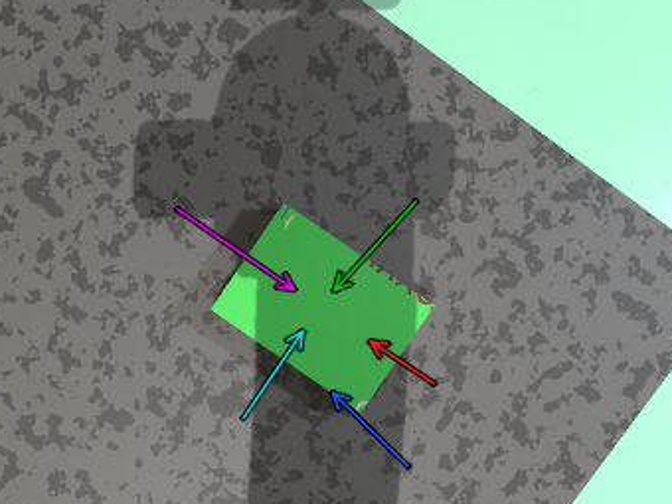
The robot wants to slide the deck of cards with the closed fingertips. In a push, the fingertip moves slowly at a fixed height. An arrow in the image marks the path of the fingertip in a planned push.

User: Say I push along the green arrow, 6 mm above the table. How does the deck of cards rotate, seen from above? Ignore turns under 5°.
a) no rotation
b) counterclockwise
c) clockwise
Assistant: a
